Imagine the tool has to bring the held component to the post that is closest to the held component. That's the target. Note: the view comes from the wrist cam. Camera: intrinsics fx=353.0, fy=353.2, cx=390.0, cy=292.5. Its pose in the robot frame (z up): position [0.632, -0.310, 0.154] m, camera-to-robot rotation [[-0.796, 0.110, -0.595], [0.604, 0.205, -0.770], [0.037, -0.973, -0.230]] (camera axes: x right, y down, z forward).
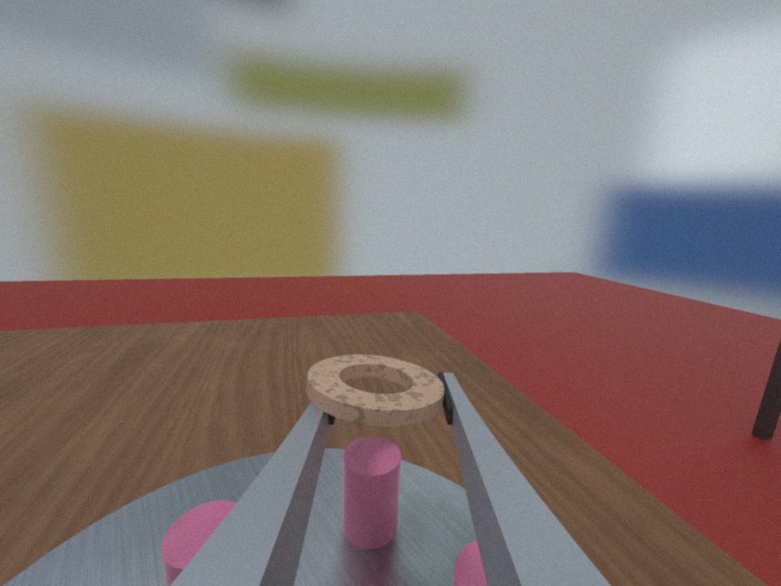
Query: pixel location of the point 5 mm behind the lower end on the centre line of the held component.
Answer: (376, 380)
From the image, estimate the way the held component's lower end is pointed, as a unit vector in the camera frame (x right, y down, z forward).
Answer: [-0.13, 0.98, 0.14]
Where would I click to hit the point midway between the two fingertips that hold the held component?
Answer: (390, 378)
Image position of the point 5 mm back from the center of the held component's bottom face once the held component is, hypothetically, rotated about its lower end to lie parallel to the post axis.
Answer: (375, 380)
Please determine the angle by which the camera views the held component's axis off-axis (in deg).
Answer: 66 deg
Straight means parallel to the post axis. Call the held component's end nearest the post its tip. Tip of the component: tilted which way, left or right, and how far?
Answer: 5° to the left
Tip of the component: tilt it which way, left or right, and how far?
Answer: 5° to the right
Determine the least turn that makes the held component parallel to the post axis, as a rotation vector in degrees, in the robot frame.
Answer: [-1, 7, 0]
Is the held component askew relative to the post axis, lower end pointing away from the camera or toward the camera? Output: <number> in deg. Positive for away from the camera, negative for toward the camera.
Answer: -5
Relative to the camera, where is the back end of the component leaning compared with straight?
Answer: Away from the camera
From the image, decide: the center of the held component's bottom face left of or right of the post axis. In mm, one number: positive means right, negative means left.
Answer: 0.4
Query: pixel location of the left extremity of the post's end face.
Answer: (343, 454)
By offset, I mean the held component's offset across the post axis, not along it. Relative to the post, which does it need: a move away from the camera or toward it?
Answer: away
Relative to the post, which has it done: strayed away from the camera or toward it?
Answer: toward
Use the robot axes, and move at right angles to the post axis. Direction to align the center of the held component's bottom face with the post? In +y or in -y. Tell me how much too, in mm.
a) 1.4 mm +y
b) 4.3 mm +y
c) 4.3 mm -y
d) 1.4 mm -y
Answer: c
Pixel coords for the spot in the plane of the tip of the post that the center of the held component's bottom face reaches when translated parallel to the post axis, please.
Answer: (372, 462)
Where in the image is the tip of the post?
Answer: (372, 454)
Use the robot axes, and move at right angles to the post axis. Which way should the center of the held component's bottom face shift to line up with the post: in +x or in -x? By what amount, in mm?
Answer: -x, 2.6 mm
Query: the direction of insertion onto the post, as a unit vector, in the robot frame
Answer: [0.00, 0.00, -1.00]
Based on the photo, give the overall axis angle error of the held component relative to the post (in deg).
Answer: 7 deg
